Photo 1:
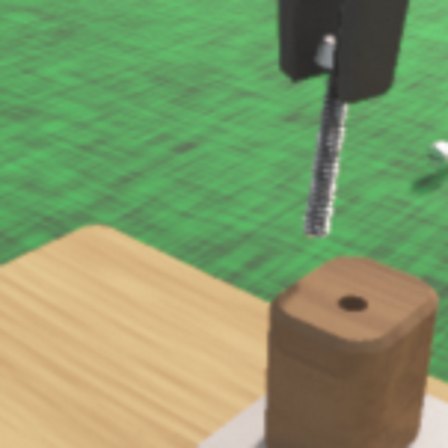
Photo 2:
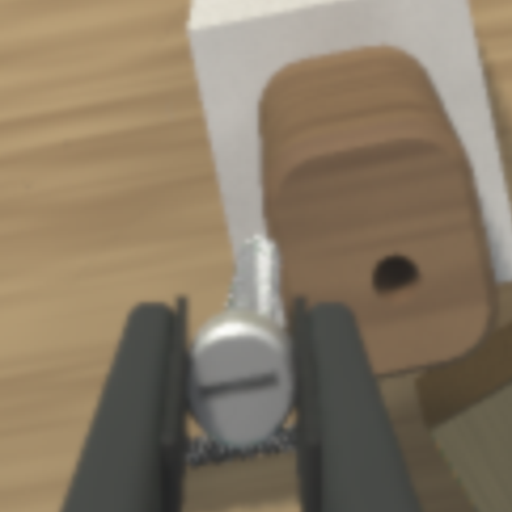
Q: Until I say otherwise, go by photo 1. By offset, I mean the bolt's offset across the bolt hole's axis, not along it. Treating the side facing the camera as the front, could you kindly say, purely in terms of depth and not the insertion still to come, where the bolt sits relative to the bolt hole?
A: Behind it

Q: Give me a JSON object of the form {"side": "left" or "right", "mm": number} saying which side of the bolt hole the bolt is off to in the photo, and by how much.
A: {"side": "left", "mm": 10}

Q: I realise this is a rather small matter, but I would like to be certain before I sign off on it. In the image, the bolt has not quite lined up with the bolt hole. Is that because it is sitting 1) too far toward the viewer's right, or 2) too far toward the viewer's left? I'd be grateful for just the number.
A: 2

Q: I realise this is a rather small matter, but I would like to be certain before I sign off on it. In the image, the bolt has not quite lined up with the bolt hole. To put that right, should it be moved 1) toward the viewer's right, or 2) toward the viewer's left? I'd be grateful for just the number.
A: 1

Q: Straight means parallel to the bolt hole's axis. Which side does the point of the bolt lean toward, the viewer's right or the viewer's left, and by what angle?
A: The viewer's left, 4.0°

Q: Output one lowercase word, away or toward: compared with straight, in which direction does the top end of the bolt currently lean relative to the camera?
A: away
